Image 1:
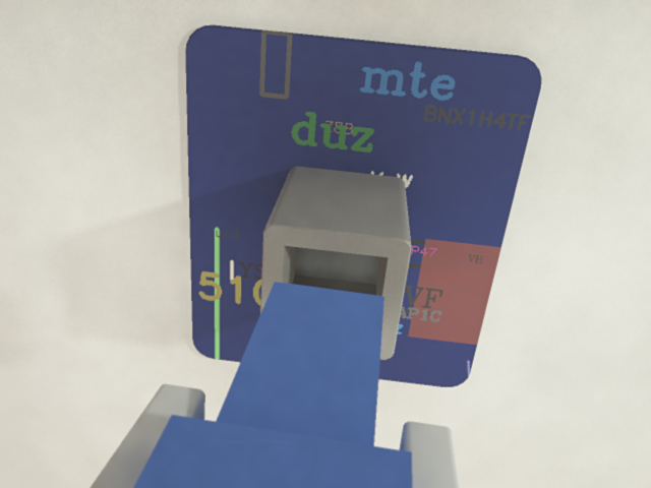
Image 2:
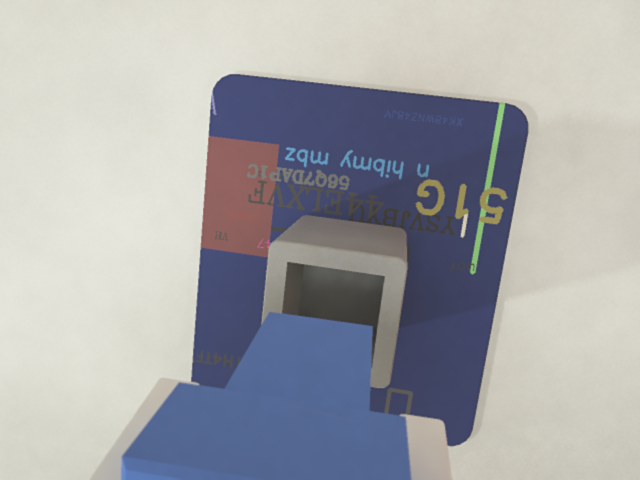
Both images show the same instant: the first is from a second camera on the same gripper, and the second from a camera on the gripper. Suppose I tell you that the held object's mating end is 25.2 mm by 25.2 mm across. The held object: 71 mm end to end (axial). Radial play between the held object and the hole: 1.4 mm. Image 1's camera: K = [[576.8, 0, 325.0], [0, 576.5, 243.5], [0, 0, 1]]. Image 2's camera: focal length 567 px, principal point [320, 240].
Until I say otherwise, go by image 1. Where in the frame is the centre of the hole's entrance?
[331, 296]
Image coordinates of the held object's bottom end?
[324, 334]
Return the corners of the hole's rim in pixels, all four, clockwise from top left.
[284, 245], [388, 257], [375, 342], [279, 331]
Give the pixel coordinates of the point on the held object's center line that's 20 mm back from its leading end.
[312, 390]
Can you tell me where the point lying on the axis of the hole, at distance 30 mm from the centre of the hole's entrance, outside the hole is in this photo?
[321, 363]
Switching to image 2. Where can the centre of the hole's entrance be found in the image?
[329, 315]
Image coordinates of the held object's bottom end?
[315, 367]
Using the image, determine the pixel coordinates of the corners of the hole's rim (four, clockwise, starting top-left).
[287, 261], [385, 276], [371, 368], [277, 353]
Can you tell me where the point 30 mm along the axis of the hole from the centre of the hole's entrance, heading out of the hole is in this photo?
[314, 356]
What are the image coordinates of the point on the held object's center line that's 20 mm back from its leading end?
[304, 406]
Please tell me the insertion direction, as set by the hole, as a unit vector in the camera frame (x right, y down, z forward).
[0.14, -0.19, 0.97]
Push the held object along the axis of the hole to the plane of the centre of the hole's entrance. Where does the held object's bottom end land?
[328, 331]
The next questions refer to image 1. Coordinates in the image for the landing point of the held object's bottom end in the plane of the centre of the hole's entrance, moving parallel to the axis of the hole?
[332, 281]
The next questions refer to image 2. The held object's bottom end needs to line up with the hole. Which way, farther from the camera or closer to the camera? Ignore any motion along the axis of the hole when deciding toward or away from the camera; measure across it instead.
closer
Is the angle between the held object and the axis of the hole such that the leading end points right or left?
left
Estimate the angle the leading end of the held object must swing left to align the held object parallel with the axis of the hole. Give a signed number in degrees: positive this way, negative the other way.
-2
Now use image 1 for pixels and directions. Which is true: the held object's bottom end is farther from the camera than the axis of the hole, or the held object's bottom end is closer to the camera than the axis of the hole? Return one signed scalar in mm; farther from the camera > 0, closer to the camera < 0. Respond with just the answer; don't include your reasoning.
-4.8
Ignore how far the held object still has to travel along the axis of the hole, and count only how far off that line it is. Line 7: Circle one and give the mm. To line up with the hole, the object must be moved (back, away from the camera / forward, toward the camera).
Back, away from the camera, 4.8 mm
